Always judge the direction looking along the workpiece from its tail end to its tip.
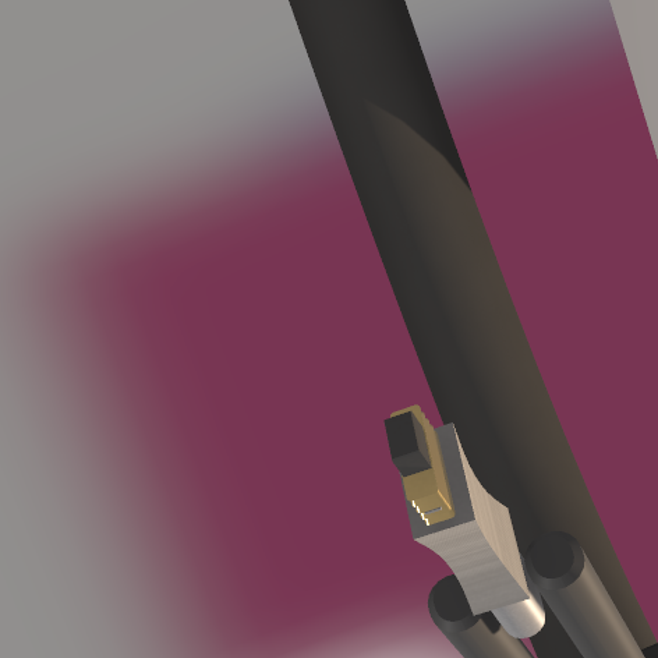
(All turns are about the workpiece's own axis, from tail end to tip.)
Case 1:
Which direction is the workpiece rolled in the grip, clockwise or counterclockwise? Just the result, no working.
Counterclockwise
